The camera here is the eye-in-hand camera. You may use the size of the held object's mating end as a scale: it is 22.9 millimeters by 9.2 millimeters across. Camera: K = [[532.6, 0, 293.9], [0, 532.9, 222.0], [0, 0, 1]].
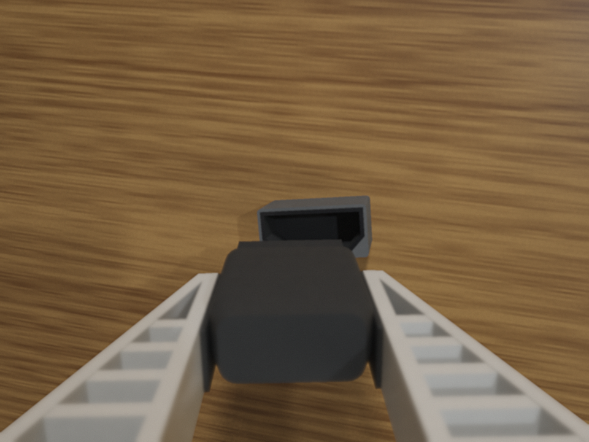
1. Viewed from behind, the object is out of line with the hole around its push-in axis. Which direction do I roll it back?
Counterclockwise
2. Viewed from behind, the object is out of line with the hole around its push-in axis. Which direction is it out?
Clockwise
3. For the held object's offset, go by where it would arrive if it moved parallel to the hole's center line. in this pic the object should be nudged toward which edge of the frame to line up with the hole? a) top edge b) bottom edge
a
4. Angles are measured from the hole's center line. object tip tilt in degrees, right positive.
-12.0
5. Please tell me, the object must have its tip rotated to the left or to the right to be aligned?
To the right.
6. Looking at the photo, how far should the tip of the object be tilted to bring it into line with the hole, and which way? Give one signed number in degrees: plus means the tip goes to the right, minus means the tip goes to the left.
12.0°
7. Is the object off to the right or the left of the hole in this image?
The left
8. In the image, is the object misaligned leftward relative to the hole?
Yes
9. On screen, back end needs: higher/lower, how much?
Higher, 5.5°
